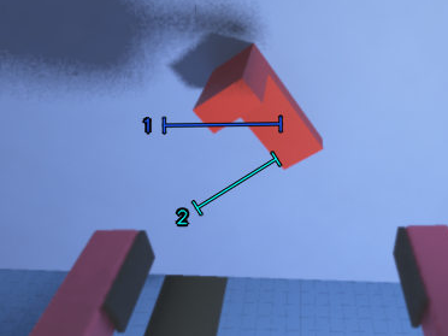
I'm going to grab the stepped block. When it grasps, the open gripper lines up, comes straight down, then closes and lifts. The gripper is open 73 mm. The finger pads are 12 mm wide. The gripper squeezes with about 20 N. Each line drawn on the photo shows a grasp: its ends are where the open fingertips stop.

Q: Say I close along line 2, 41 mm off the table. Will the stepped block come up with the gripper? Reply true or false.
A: false
